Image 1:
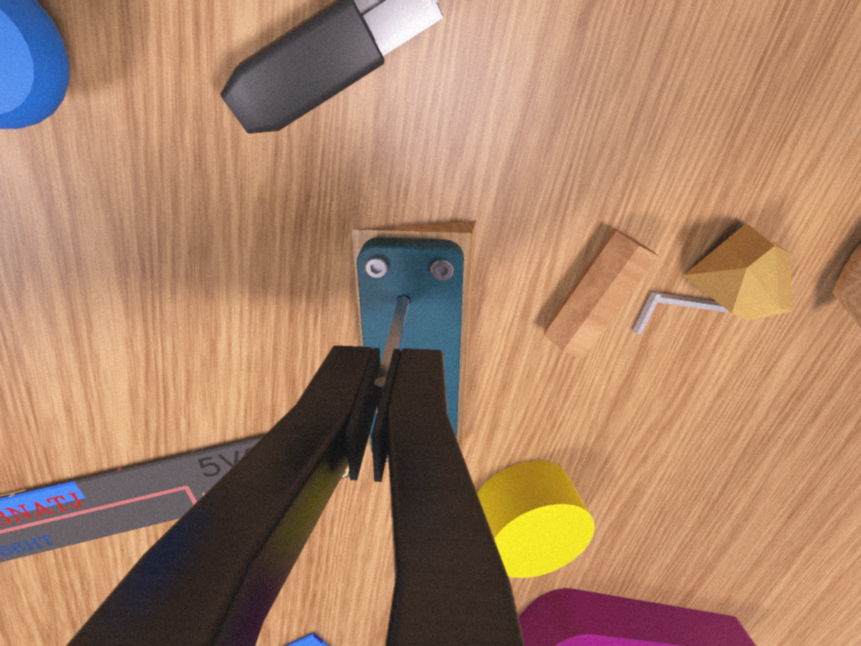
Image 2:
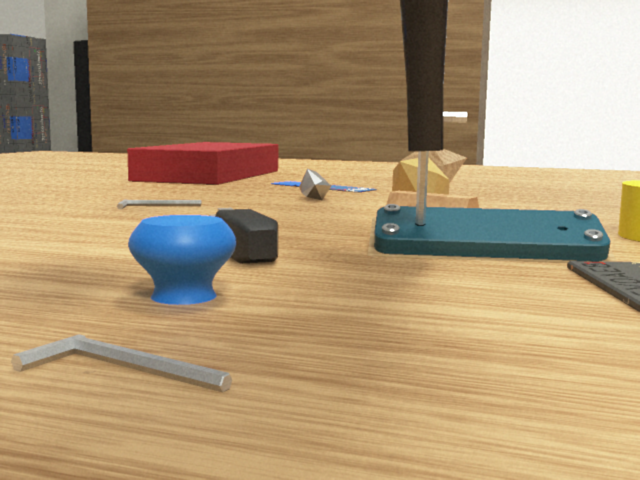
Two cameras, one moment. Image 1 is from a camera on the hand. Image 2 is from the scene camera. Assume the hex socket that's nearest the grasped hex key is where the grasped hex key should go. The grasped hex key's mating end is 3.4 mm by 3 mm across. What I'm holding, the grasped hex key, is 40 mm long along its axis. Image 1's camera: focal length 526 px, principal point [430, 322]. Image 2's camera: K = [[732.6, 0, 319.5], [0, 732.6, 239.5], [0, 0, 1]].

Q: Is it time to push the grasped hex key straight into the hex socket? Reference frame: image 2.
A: Yes. It's lined up and straight, so guide it straight in.
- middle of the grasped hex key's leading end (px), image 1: [403, 300]
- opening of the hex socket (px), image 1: [403, 300]
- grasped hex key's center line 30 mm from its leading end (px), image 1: [387, 366]
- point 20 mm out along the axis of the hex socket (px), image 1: [394, 340]
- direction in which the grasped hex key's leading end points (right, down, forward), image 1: [0.07, -0.52, 0.85]
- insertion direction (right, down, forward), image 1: [0.07, -0.52, 0.85]
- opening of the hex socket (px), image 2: [420, 223]
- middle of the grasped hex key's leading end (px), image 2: [420, 223]
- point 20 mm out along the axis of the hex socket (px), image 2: [422, 169]
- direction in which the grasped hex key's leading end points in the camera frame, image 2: [0.02, 0.90, 0.43]
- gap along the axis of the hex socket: 0.2 mm
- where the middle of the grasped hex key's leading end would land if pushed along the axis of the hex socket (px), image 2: [420, 223]
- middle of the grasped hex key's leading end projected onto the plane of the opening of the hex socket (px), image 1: [403, 300]

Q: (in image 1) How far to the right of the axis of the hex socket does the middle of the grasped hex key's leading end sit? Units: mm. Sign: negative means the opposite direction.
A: 0.0
